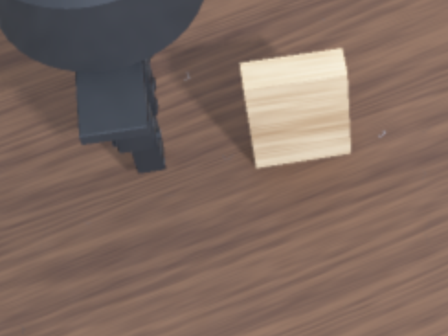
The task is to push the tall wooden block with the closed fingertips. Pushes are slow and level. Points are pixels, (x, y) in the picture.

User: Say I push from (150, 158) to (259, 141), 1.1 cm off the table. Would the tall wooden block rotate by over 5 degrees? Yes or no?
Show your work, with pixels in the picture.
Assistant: In the picture, it goes mostly right.
The center of mass is at (297, 110). Projected to the push's height, it's at (300, 135).
The push's line passes through the center of mass.
Pushing right, through the center of mass, slides it with almost no turn.
Answer: No
